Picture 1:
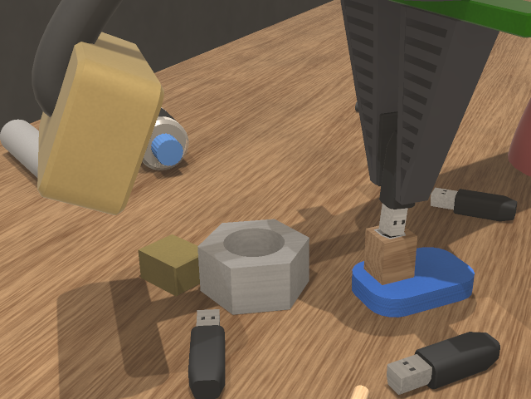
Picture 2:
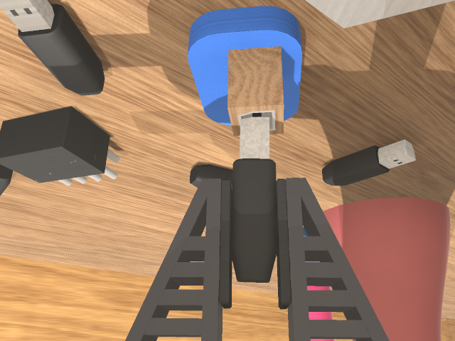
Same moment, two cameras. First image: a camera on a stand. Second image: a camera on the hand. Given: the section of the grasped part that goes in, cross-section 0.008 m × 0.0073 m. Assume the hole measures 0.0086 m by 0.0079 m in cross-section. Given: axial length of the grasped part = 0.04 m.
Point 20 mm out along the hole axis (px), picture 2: (258, 193)
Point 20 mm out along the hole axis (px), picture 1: (394, 184)
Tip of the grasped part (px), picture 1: (392, 231)
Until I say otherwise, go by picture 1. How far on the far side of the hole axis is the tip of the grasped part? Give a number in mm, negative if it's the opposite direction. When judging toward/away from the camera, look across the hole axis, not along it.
-0.5
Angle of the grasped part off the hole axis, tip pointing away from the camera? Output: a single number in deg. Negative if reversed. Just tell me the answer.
-1
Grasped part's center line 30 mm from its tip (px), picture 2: (253, 237)
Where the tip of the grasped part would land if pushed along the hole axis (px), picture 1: (392, 232)
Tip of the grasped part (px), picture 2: (254, 123)
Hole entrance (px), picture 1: (391, 232)
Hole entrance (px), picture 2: (257, 121)
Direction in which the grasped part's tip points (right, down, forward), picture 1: [-0.07, 0.91, 0.41]
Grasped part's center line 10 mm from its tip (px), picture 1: (396, 208)
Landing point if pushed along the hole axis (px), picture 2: (254, 121)
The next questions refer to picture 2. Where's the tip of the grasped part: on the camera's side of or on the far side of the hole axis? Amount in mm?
Far side, 0.1 mm
